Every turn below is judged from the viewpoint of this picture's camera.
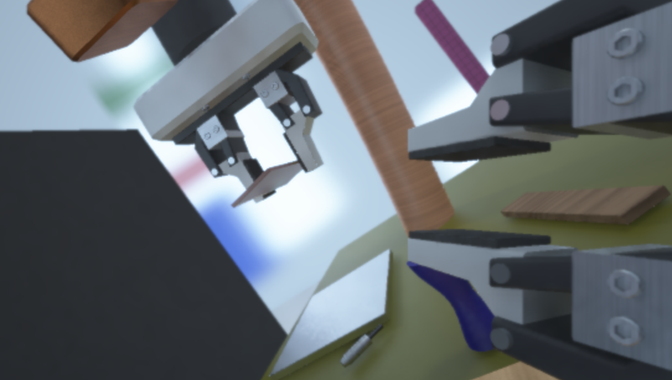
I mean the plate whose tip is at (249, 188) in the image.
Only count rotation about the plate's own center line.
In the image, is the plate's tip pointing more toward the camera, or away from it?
Toward

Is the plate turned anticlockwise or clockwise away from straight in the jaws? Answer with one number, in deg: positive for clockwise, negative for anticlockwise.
-11
